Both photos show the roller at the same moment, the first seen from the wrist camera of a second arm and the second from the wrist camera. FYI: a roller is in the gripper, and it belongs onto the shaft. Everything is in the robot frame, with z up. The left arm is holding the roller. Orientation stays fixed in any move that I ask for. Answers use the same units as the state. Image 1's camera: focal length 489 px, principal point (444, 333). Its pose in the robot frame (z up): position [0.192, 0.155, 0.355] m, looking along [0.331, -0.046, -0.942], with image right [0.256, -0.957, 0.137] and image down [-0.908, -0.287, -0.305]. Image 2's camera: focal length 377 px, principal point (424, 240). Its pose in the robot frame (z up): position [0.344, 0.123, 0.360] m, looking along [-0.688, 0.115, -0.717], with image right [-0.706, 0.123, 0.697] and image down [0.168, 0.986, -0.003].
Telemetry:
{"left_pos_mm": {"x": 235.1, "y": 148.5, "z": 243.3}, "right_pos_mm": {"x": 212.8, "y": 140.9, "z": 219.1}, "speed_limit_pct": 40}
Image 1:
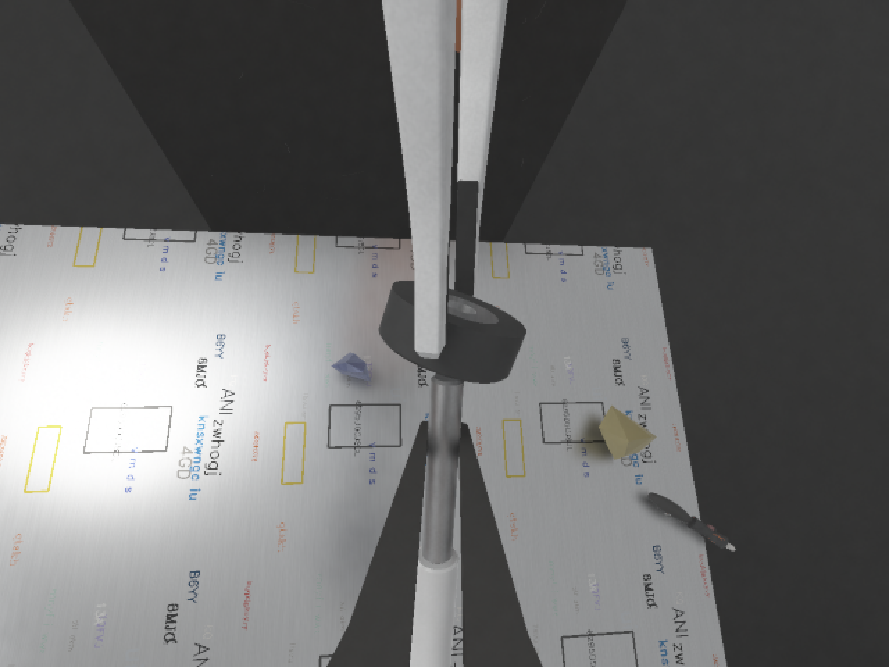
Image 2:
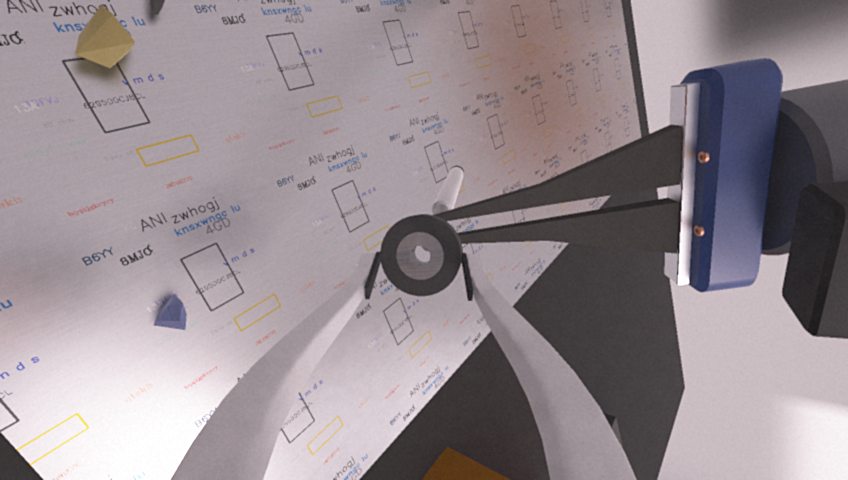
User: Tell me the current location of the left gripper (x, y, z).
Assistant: {"x": 235.1, "y": 148.5, "z": 243.3}
